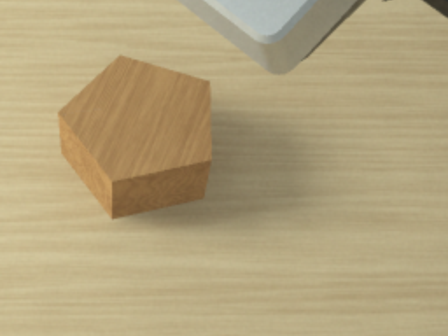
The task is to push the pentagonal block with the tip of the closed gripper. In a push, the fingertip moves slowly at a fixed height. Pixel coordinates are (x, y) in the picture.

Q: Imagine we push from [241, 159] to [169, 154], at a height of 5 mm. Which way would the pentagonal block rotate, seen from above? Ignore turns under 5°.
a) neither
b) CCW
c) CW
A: a
